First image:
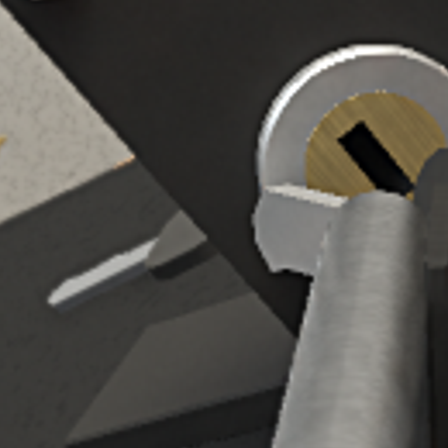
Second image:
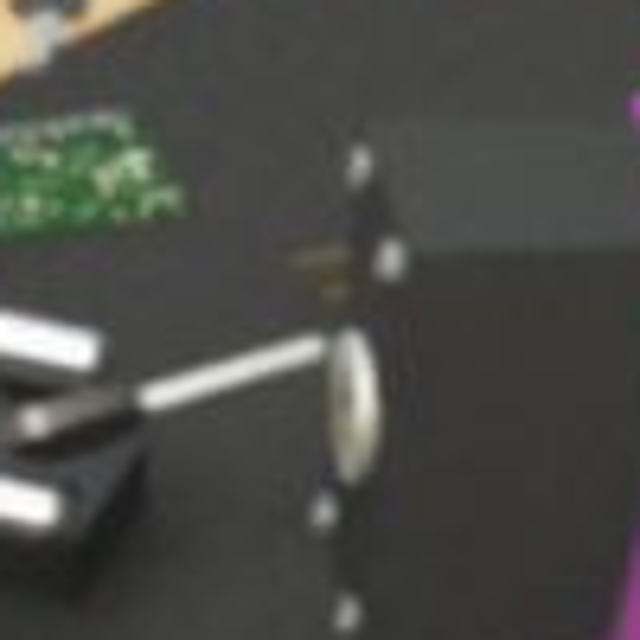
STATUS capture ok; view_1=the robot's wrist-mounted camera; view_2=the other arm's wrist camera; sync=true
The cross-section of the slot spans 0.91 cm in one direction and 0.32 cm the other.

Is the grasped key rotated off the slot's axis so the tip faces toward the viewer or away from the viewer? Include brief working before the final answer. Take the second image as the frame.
If it were straight, the grasped key would be seen about 80° from end-on
It's seen about 70° from end-on
Its rear end leans 80 - 70 = 10° toward the viewer, so its tip points away from the viewer
Answer: Away
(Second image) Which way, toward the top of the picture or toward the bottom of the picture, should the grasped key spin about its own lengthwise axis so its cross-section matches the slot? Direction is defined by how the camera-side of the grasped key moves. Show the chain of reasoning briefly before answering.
Across its tip, its midline runs from (326, 340) to (332, 356)
Matched to the slot, that would run from (325, 343) to (333, 353)
So it's rolled about 35° toward the bottom of the picture
Answer: Up
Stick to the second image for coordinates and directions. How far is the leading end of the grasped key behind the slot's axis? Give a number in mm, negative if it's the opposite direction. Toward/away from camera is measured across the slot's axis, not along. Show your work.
The second image: tip at (329, 348), slot at (344, 409)
The first image: tip at (266, 226), slot at (376, 164)
Let g be the gap along the axis, d the offset away from the second image's camera, and s the offset downward in the second image
s ≈ -9.6 mm
In the second image it looks 2.1 mm out along the axis: 0.98 g + 0.18 d = 2.1
In the first image it looks -12.1 mm across the axis (right is positive): -0.8 d + 0.6 s = -12.1
Solving: g = 0.7 mm, d = 7.9 mm
Answer: 7.9
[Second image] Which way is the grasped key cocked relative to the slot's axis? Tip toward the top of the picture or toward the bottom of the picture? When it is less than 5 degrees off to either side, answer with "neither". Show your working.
Tip at (329, 348)
50 mm back along its center line: (29, 442)
If it were straight, that would be at (11, 358)
The difference has a component of 84.0 px toward the bottom of the picture
At about 6.57 px/mm, that's 84.0 / 6.57 = 12.8 mm
Its rear end leans asin(12.8 / 50) = 15° that way, so its tip points toward the top of the picture
Answer: Up
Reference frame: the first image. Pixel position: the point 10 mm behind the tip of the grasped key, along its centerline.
(313, 239)
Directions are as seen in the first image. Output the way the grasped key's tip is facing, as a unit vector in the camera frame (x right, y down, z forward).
[-0.55, -0.13, 0.82]
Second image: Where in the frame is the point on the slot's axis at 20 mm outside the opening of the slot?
(214, 414)
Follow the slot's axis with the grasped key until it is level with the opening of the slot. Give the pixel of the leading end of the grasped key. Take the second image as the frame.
(333, 348)
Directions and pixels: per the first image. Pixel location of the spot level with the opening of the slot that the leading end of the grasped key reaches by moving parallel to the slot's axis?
(265, 224)
